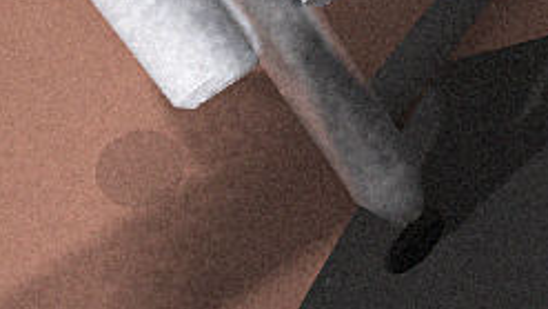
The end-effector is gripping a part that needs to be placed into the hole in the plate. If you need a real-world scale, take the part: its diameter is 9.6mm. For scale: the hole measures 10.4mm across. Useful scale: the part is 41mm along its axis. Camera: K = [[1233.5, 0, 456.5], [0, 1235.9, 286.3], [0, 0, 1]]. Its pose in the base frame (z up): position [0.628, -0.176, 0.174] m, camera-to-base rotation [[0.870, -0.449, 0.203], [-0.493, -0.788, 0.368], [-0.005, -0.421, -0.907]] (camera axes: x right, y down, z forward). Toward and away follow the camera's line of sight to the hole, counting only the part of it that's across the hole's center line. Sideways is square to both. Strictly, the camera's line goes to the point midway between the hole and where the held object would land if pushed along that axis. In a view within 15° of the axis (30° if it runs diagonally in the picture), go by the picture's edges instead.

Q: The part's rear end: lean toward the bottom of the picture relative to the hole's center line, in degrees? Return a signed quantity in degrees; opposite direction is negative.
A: -12
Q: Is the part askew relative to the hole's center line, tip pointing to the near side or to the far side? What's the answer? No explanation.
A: Far side
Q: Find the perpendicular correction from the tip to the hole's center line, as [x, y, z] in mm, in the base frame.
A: [-1.9, -0.7, -0.5]
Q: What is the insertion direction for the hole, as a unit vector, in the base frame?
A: [0.40, -0.59, -0.70]
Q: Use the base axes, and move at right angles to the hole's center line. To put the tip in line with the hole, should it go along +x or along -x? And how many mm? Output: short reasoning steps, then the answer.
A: Move toward the bottom of the picture ≈ 2.1 mm, along [-0.91, -0.25, -0.32]
Move to the far side ≈ -0.3 mm, along [0.01, 0.77, -0.64]
x: 2.1 × -0.91 + -0.3 × 0.01 = -1.9 mm
Answer: 1.9 mm -x
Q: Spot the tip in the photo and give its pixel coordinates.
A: (408, 214)
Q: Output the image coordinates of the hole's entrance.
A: (414, 240)
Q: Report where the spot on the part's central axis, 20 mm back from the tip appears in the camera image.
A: (328, 93)
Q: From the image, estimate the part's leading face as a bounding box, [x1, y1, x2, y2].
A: [392, 202, 424, 226]
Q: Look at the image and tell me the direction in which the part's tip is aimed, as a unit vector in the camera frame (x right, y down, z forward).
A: [0.46, 0.70, 0.54]
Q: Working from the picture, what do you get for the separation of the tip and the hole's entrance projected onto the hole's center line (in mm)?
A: 3.1
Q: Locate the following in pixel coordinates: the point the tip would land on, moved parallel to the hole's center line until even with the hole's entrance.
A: (424, 228)
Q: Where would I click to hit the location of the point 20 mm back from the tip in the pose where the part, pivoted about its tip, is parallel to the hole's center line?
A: (300, 115)
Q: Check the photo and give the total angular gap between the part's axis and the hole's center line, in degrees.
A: 13
